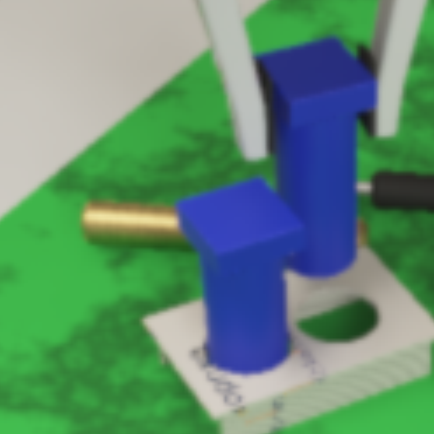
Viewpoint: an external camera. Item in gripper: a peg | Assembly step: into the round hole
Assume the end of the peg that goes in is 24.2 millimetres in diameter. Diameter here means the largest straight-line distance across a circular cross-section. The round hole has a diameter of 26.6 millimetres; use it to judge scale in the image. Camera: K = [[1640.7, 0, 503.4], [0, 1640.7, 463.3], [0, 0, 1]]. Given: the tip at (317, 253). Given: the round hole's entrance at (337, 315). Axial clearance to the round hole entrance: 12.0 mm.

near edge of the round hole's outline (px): (337, 343)
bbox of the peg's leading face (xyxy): [278, 230, 356, 278]
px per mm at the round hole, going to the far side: 2.1
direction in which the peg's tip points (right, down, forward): [-0.06, 0.71, 0.70]
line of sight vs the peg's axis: 52°
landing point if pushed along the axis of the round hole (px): (318, 284)
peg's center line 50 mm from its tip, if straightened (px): (314, 115)
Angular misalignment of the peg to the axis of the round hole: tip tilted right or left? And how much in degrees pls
0°
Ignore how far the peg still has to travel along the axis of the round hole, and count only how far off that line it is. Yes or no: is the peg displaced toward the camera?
No
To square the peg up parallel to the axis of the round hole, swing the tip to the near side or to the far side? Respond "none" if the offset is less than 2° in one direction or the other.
none
